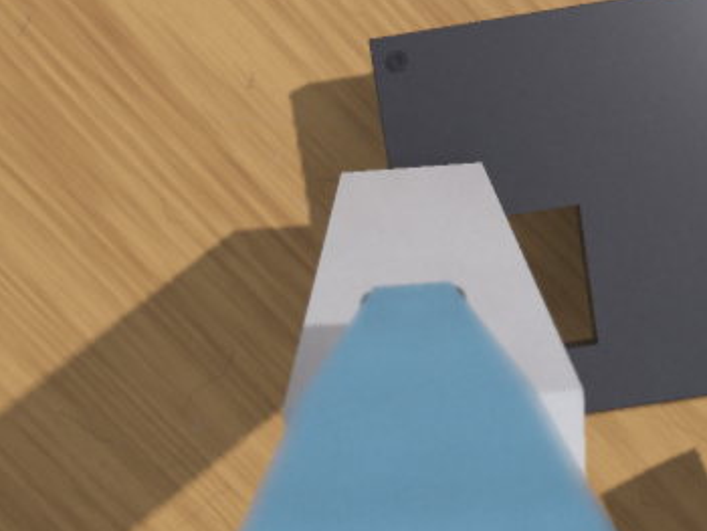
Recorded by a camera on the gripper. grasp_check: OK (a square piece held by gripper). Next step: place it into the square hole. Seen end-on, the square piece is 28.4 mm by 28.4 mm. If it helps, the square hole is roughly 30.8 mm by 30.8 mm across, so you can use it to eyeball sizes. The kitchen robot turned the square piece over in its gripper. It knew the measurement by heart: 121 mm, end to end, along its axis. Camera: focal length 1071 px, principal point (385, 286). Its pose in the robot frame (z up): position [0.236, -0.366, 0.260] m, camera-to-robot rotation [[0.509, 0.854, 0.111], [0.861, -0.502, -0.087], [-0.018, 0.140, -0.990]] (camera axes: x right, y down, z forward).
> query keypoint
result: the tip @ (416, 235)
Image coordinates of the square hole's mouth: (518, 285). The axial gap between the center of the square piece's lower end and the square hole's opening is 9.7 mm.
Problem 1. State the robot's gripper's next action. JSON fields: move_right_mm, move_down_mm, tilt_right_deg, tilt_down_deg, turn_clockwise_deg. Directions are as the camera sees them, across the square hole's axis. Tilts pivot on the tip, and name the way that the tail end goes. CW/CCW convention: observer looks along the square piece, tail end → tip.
{"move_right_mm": 22.2, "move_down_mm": 11.7, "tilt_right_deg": -1, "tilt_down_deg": -9, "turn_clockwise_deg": -5}
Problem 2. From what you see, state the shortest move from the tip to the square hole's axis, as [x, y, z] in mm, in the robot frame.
[21.4, 13.1, 0.0]
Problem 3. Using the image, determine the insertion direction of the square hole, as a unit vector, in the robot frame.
[0.00, 0.00, -1.00]
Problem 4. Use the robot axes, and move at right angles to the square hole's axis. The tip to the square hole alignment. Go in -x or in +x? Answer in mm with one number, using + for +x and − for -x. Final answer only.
21.4
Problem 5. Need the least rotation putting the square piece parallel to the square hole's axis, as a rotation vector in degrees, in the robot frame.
[-4, -8, 0]
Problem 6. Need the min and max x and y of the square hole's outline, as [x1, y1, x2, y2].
[437, 204, 598, 365]
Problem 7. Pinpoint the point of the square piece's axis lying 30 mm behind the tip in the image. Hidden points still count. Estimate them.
(419, 276)
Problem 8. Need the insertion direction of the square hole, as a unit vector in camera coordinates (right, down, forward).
[0.02, -0.14, 0.99]
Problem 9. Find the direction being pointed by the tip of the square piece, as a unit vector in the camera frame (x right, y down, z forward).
[0.01, -0.29, 0.96]
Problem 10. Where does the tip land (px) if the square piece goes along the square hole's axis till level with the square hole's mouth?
(415, 231)
